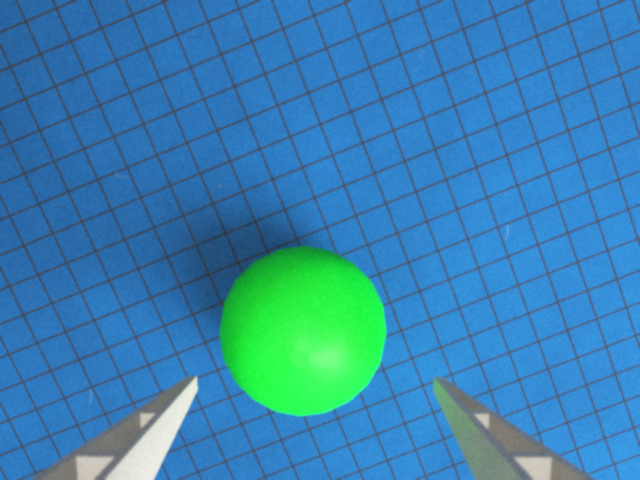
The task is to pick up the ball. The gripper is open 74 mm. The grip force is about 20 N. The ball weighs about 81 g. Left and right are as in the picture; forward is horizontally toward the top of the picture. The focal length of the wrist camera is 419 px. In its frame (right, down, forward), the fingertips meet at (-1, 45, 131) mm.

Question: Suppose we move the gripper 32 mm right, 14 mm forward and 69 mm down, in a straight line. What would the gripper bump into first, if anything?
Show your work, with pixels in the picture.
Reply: Path of the gripper's tip: (315, 383) to (382, 289)
Height above the table: 65 mm to -4 mm
After 16 mm, a finger hits the ball at (228, 349).
Answer: The ball

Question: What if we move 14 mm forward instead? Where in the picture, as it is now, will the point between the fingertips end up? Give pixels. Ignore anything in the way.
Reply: (315, 339)

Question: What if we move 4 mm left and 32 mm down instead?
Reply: (306, 346)

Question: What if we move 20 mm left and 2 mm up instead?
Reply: (251, 386)

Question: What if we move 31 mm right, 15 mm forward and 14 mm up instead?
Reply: (426, 356)

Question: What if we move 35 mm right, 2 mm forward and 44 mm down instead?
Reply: (399, 331)
